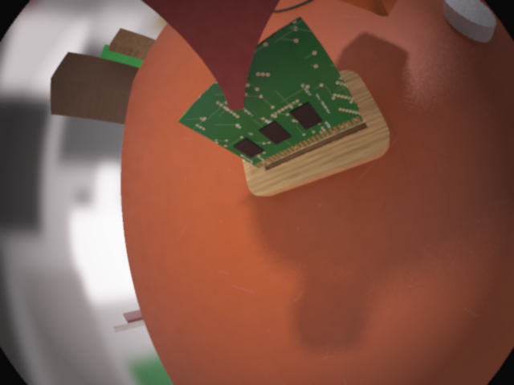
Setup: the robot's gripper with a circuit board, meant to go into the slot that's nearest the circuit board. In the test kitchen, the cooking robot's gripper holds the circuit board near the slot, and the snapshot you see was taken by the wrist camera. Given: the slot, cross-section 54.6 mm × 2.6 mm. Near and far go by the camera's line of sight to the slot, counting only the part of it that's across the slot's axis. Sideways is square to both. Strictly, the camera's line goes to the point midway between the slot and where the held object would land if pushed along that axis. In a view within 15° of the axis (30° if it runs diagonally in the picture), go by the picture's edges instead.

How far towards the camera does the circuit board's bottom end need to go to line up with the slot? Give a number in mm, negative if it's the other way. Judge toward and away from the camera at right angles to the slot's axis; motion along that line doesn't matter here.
0
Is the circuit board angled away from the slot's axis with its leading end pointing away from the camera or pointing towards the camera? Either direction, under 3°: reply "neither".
Towards
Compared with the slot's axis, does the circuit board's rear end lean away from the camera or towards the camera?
Away
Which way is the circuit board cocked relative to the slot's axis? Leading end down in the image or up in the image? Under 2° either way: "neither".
Down
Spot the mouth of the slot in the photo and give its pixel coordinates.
[310, 147]
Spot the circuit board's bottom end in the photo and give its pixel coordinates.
[305, 145]
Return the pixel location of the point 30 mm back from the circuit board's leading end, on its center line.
[259, 101]
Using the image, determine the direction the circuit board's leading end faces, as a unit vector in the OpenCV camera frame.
[0.67, 0.31, 0.68]
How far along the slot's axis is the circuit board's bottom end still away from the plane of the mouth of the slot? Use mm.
5 mm
